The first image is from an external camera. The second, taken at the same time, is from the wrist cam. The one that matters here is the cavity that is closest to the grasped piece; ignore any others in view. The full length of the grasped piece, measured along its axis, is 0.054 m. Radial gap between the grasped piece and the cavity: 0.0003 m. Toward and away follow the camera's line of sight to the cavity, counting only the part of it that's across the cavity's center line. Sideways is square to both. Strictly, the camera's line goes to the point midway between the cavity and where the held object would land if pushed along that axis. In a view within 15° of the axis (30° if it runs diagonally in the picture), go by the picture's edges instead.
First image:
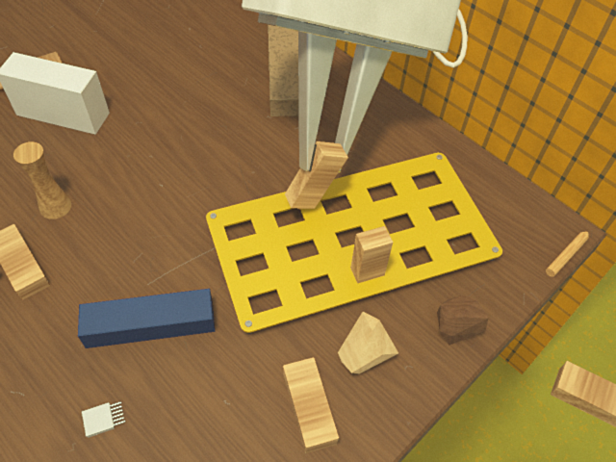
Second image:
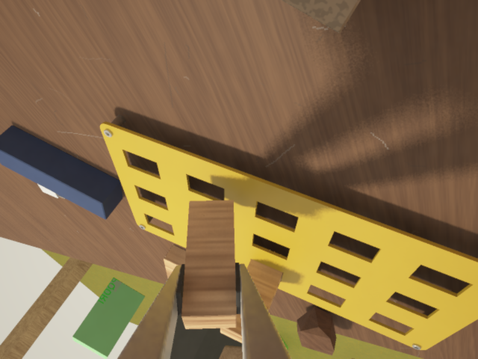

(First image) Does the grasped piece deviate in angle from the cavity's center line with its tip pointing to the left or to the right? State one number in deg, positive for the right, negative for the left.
-24

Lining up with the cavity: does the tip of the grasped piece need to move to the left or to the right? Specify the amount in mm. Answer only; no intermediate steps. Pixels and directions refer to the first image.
7.7 mm left

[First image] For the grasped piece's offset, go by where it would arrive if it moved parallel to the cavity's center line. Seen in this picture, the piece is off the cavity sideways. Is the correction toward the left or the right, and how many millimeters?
Toward the left, 7.7 mm

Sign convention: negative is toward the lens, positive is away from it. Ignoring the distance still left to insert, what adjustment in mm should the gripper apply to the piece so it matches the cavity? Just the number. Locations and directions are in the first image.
-6.3

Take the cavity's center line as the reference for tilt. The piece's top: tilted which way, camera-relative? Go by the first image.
Away from the camera.

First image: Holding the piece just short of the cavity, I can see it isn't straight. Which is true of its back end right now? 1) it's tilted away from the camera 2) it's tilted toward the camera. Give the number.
1
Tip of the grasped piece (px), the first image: [299, 201]
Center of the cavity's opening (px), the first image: [288, 216]
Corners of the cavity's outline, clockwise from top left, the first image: [272, 212], [299, 205], [305, 220], [278, 227]
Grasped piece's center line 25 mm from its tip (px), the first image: [314, 178]
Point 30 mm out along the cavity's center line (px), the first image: [289, 192]
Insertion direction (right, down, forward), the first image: [-0.03, 0.56, 0.83]
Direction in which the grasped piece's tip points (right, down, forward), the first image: [-0.43, 0.64, 0.63]
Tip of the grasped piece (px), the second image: [212, 208]
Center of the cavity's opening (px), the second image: [205, 189]
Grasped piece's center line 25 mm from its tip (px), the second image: [211, 255]
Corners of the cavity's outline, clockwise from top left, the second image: [185, 173], [224, 188], [224, 204], [188, 190]
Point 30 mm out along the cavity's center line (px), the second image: [175, 237]
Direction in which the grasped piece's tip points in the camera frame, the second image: [-0.03, -0.78, 0.63]
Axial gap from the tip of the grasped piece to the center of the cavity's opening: 10.6 mm
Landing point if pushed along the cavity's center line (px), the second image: [221, 192]
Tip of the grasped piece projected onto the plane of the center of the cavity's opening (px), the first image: [299, 210]
